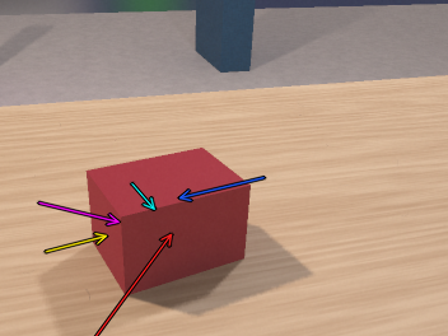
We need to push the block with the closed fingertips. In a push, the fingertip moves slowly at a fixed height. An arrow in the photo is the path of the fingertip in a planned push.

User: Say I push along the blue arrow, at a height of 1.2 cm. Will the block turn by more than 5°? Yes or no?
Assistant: Yes
